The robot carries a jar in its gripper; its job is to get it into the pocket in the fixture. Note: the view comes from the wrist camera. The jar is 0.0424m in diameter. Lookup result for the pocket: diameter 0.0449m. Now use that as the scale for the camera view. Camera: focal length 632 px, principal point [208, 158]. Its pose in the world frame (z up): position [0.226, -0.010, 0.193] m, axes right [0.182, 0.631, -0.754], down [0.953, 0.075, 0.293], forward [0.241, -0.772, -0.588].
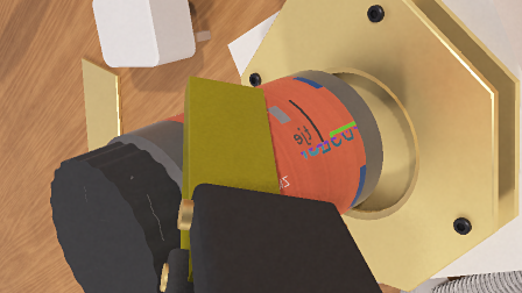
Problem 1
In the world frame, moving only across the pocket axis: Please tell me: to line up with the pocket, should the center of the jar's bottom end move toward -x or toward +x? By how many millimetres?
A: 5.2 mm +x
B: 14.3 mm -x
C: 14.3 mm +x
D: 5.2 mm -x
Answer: A
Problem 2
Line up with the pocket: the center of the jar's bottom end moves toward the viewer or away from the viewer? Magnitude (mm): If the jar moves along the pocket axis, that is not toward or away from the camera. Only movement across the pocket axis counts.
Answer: Away, 2.7 mm
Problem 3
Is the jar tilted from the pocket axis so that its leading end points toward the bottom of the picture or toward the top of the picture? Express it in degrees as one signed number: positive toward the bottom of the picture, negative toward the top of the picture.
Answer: -2
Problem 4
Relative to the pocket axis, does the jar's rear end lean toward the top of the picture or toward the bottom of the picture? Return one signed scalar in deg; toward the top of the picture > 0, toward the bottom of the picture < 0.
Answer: -2
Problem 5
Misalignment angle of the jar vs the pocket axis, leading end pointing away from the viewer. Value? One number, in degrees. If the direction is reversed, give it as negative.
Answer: 1
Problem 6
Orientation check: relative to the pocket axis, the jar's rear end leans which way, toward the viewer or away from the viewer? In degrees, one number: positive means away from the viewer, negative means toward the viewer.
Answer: -1
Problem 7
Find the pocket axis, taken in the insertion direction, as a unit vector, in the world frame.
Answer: [0.00, 0.00, -1.00]
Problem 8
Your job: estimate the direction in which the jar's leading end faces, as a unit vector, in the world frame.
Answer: [-0.02, -0.04, -1.00]
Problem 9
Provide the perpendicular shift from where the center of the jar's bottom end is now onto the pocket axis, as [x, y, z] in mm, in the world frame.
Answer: [5.2, -0.9, 0.0]
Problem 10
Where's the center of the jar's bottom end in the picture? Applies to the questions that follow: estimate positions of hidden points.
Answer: [323, 139]
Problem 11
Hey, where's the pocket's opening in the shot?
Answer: [348, 145]
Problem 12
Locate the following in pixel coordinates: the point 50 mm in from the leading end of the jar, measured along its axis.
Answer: [197, 199]
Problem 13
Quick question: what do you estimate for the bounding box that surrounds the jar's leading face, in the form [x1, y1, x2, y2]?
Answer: [274, 75, 380, 200]
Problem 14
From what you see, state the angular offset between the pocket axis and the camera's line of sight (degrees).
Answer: 42°
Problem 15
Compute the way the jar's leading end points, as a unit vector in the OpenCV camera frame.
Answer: [0.73, -0.31, 0.61]
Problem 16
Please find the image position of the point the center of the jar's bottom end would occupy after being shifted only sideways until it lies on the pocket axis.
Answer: [324, 156]
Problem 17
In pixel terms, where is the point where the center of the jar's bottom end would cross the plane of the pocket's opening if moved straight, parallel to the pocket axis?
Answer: [348, 128]
